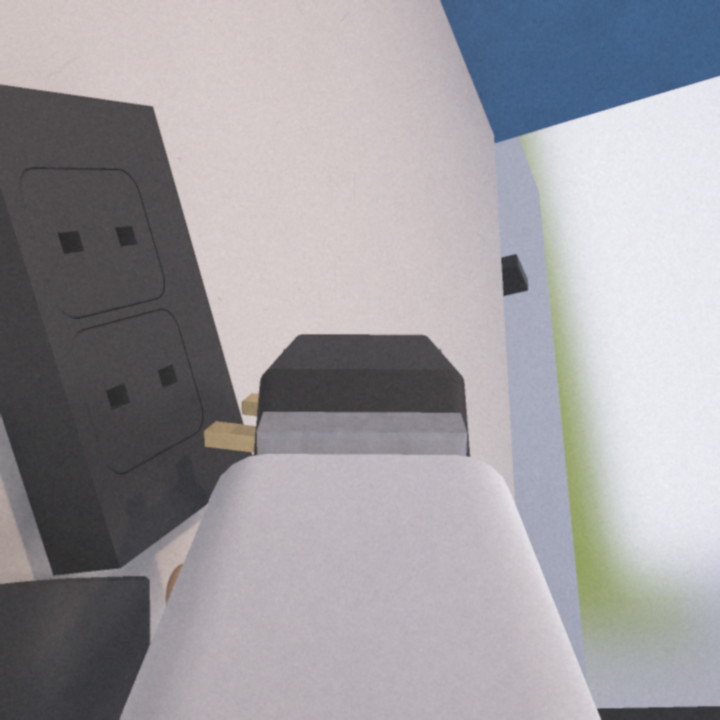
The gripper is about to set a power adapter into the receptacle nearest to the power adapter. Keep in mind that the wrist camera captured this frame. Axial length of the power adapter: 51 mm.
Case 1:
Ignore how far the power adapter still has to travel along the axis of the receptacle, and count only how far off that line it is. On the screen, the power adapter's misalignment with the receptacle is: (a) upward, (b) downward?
(b) downward

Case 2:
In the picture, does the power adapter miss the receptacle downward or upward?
It misses downward in the picture.

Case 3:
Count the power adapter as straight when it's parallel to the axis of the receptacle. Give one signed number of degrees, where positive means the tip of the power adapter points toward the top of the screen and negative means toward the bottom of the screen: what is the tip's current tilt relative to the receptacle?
16

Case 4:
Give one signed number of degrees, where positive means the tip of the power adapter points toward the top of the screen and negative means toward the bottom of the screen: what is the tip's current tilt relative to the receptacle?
16

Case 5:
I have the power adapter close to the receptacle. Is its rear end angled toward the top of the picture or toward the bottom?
Bottom

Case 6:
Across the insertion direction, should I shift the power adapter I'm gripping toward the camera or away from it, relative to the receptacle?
I should shift it toward the camera.

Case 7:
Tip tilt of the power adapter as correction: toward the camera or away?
As correction, the tip should be tilted 7° away from the camera.

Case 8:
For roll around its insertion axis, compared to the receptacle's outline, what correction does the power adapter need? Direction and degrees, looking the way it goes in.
Clockwise 4°
